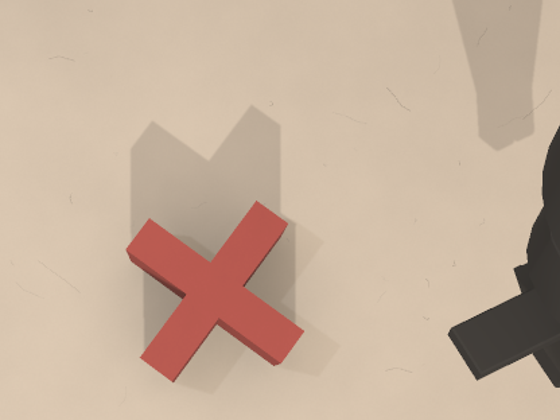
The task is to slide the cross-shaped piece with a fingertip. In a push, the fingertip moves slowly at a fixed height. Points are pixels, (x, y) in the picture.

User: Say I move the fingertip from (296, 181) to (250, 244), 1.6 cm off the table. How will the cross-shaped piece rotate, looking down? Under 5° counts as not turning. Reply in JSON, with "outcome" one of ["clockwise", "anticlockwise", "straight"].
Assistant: {"outcome": "straight"}
